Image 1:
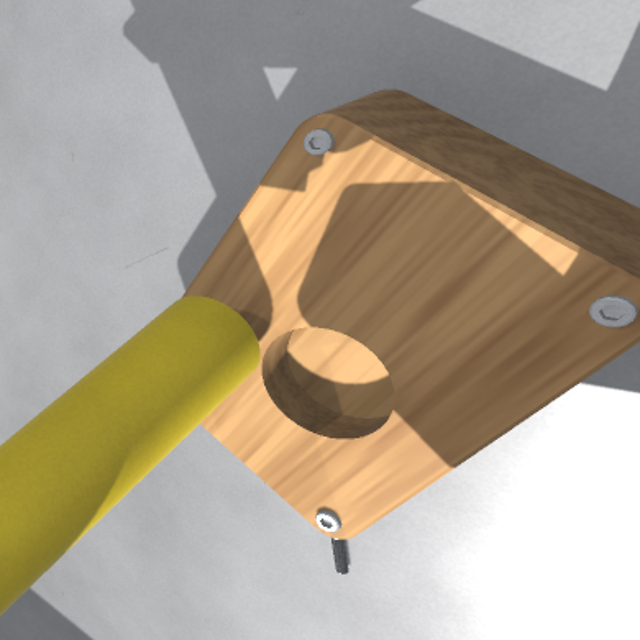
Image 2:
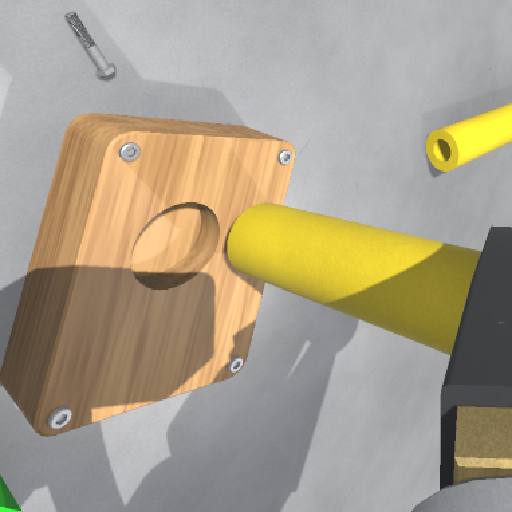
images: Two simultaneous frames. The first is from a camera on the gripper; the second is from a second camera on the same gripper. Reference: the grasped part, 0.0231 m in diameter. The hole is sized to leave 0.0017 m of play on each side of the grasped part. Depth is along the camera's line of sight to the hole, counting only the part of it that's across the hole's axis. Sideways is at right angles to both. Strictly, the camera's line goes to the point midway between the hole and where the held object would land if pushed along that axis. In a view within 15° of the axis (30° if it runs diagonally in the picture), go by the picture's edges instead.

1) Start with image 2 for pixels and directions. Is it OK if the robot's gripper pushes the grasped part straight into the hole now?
Not yet. Swing the grasped part's tail end 5 deg down in the image and 9 deg away from the camera, pivoting on its leading end. Shift the grasped part 13.5 mm down in the image and 18.1 mm towards the camera. Then push it straight in.
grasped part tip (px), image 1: x=209, y=338
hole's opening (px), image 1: x=323, y=383
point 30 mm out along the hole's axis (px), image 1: x=248, y=439
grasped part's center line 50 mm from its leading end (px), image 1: x=72, y=461
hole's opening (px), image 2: x=178, y=245
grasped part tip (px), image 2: x=261, y=238
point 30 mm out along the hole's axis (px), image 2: x=233, y=280
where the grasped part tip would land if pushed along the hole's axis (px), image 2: x=245, y=230
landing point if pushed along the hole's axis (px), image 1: x=231, y=325
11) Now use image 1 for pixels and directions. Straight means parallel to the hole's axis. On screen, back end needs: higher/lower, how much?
Higher, 7°
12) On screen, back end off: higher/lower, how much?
Lower, 7°
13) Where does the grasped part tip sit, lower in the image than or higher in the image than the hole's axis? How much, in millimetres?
higher, 21.4 mm
